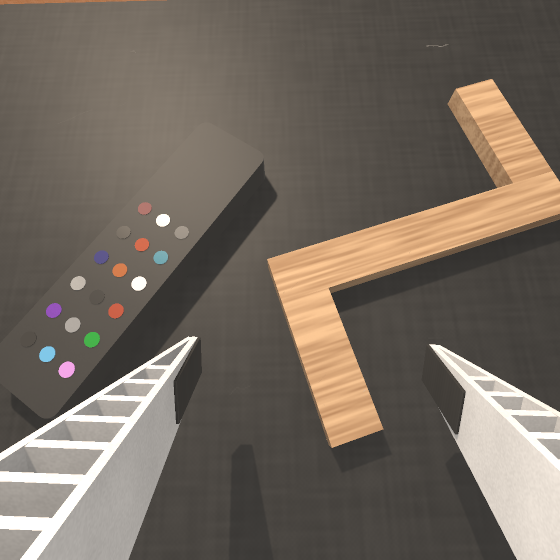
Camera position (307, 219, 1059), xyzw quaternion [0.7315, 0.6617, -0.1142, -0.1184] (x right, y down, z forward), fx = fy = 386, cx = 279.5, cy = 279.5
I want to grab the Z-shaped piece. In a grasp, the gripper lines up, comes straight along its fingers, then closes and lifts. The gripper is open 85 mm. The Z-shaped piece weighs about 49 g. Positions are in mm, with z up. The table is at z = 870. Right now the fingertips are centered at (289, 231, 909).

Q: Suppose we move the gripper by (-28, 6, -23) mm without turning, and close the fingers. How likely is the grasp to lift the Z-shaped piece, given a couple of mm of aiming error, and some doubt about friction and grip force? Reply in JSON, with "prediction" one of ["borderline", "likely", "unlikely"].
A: {"prediction": "borderline"}

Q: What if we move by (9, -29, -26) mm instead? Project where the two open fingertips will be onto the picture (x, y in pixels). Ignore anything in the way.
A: (148, 390) and (343, 396)
